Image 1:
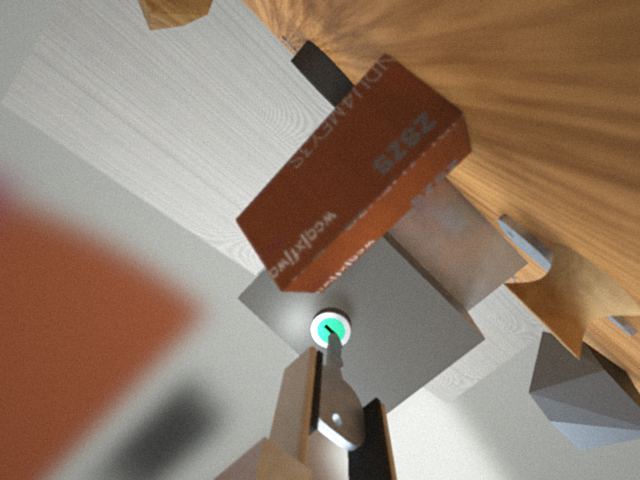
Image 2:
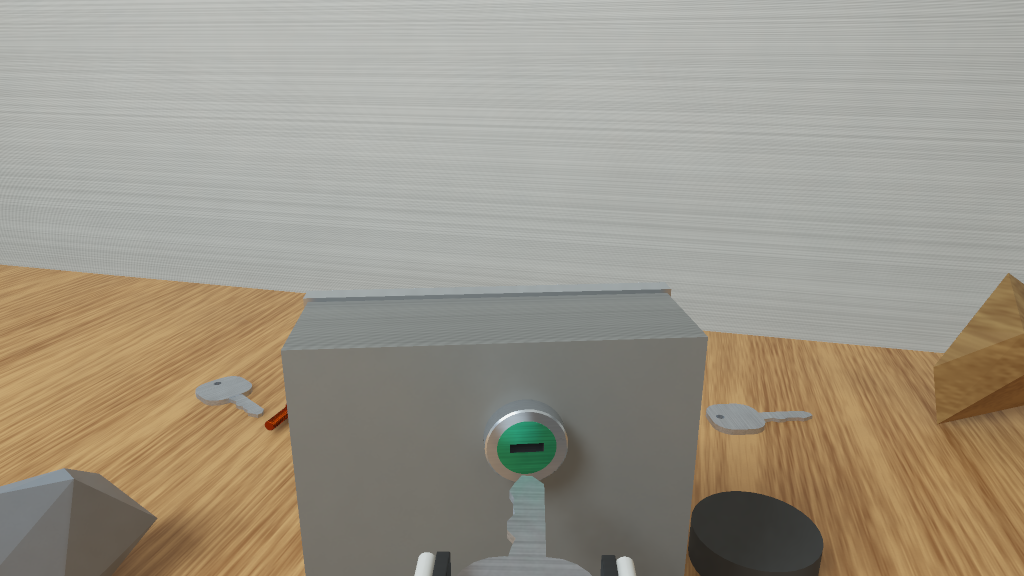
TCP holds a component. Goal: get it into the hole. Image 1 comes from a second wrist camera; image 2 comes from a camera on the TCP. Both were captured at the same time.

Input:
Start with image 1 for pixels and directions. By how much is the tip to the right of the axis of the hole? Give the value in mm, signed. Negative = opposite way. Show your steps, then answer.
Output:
Tip at [335, 335], hole at [330, 330]
Gap along the axis ≈ 7.3 mm
Pushed straight in, it lands at [336, 327]
Its miss has a component of 5.5 px to the right
Scale that way ≈ 2.19 px/mm
Offset = 5.5 / 2.19 = 2.5 mm
Final answer: +2.5
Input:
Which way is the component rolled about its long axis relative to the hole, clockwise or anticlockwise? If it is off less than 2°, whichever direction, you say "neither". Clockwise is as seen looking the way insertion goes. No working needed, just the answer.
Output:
neither
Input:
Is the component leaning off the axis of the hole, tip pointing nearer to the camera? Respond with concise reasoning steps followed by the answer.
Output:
Tip at [335, 335]
50 mm back along its center line: [334, 433]
If it were straight, that would be at [319, 421]
The difference has a component of 9.5 px further from the camera
At about 2.83 px/mm, that's 9.5 / 2.83 = 3.4 mm
Its back end leans asin(3.4 / 50) = 4° that way, so its tip points nearer to the camera
Final answer: yes
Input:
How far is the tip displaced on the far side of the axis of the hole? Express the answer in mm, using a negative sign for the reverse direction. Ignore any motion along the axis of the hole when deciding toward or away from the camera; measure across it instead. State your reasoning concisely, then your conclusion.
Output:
Image 1: tip at [335, 335], hole at [330, 330]
Image 2: tip at [526, 479], hole at [526, 447]
Let g be the gap along the axis, d the offset away from image 1's camera, and s the offset to the right in image 1
s ≈ 2.5 mm
In image 1 it looks 1.6 mm out along the axis: 0.49 g + 0.87 d - 0.01 s = 1.6
In image 2 it looks 6.4 mm out along the axis: 0.53 g - 0.78 d + 0.33 s = 6.4
Solving: g = 7.3 mm, d = -2.2 mm
Final answer: -2.2
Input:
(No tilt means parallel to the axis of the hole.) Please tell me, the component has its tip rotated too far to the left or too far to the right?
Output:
Too far to the left.
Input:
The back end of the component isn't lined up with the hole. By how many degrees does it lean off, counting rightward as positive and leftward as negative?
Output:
+5°
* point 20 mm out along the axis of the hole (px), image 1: [325, 355]
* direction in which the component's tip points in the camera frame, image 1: [0.03, -0.31, 0.95]
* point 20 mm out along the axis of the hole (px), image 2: [538, 502]
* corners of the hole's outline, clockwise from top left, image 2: [509, 444], [543, 442], [543, 451], [509, 452]
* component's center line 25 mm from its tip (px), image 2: [525, 559]
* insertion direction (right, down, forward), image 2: [-0.09, -0.32, 0.94]
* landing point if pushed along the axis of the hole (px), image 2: [523, 460]
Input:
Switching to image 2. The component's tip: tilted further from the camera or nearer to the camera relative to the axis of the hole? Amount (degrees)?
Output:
further, 1°
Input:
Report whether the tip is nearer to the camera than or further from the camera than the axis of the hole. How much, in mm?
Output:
further, 3.0 mm
